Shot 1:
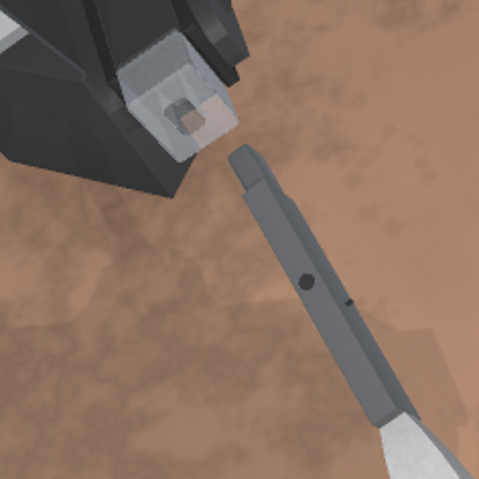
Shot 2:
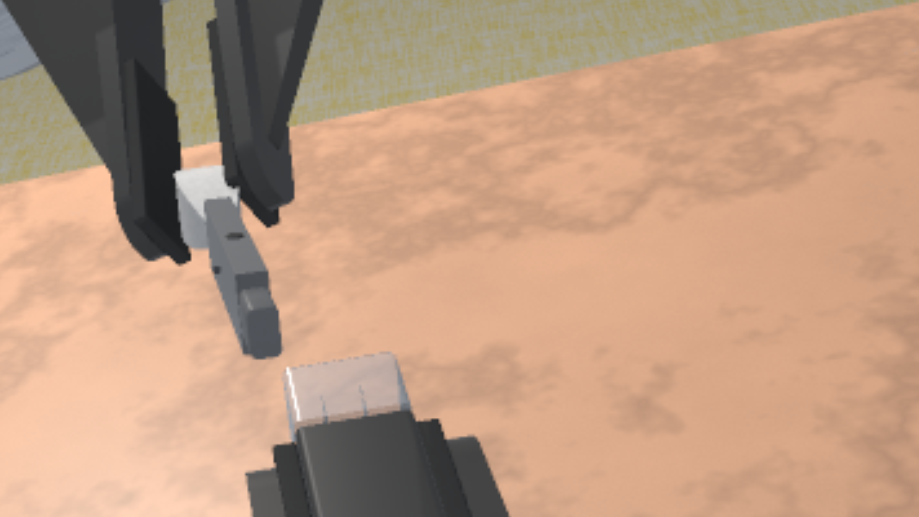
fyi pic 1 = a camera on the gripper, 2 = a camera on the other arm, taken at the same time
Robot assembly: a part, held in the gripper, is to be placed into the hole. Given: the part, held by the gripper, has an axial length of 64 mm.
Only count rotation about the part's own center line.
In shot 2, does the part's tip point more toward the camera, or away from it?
Toward
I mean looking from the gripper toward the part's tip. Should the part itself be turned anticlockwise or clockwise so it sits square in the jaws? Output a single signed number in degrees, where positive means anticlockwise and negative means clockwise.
-22
